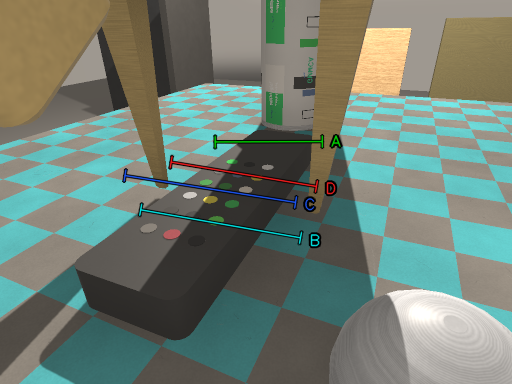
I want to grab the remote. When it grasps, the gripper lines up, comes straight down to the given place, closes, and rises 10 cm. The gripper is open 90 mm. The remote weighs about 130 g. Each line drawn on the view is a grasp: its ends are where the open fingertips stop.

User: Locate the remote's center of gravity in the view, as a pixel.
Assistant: [235, 192]

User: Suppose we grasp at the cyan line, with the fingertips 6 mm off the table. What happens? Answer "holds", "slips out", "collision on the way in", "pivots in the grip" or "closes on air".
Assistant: holds
